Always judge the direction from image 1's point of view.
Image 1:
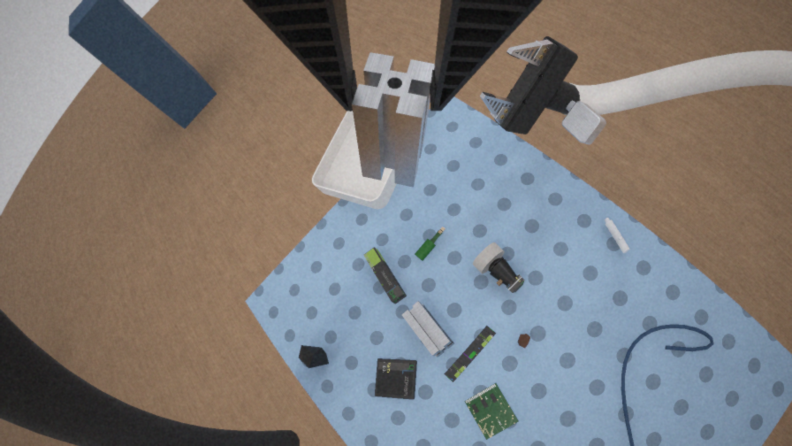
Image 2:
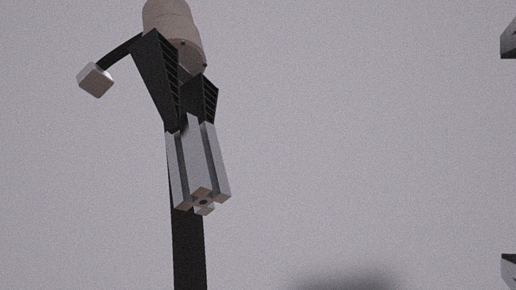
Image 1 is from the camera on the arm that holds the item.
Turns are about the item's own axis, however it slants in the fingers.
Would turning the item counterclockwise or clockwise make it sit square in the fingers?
counterclockwise
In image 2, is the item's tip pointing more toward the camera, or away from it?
toward
